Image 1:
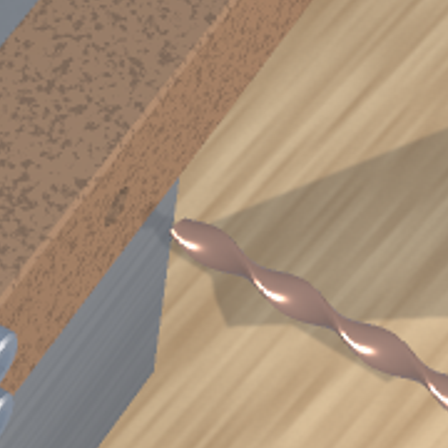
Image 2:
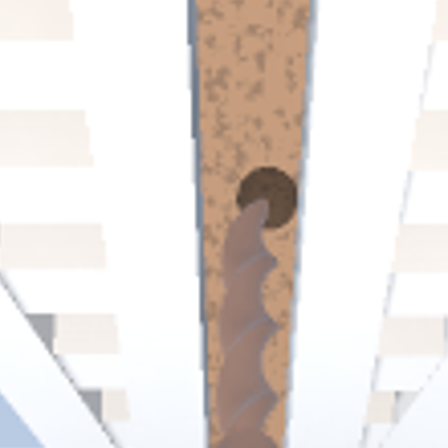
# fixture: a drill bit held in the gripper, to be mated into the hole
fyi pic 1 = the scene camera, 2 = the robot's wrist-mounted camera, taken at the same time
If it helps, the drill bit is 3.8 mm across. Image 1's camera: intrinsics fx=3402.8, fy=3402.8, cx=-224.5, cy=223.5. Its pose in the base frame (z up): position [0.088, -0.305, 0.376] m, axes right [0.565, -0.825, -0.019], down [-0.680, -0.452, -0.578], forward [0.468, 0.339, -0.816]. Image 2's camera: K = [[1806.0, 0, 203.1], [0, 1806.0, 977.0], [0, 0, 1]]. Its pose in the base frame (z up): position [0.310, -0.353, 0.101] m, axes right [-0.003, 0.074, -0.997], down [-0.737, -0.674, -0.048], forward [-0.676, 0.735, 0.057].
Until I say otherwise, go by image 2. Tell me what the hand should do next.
Tilt the drill bit's rear end 3.2 degrees left, pivoting on its leading end. Move the drill bit 1.0 mm right and 0.5 mm away from the camera. Then push it straight in.
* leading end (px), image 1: [178, 226]
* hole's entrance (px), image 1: [116, 206]
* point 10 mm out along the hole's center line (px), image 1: [205, 253]
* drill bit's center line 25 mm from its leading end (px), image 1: [401, 361]
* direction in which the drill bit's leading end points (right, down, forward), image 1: [-0.80, -0.51, 0.31]
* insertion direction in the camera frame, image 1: [-0.82, -0.45, 0.34]
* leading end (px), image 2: [250, 222]
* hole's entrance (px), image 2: [267, 198]
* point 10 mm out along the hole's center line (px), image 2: [260, 250]
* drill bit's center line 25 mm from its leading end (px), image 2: [247, 391]
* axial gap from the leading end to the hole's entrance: 6.5 mm
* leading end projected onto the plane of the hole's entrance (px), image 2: [255, 189]
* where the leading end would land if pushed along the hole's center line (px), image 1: [120, 196]
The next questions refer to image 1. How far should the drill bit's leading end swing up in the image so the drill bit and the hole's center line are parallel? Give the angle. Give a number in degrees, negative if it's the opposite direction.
-3.4
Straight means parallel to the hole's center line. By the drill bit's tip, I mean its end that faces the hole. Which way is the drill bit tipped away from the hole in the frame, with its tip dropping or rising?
rising
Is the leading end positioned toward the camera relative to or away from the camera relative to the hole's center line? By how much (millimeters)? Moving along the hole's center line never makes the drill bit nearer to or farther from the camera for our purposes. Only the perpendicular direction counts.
toward, 0.4 mm
